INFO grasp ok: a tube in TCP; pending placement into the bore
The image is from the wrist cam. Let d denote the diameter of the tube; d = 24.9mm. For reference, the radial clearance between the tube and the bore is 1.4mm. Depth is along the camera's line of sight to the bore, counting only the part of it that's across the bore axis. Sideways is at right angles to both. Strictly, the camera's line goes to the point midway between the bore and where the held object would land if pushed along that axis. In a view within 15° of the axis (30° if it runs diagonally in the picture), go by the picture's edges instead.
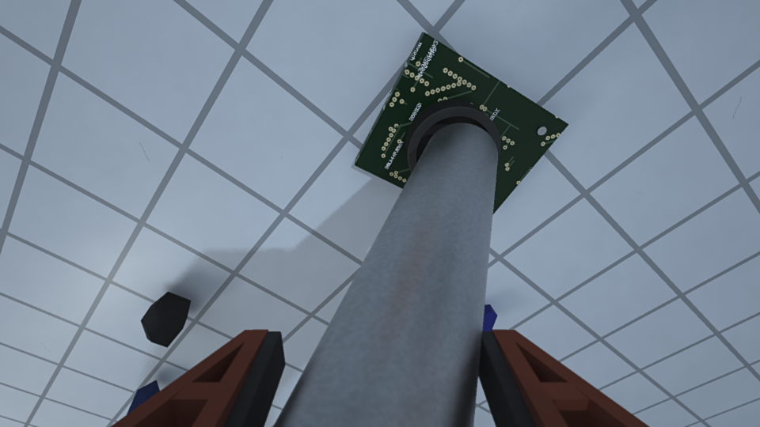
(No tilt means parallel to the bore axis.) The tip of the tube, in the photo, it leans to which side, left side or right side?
right
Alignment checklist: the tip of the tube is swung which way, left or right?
right
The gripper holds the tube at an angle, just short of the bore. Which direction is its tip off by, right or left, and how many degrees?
Right, 18 degrees
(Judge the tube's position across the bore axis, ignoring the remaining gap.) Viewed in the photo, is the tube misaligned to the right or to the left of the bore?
Right
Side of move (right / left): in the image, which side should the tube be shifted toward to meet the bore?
Left
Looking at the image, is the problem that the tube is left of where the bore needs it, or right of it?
It's right of it.
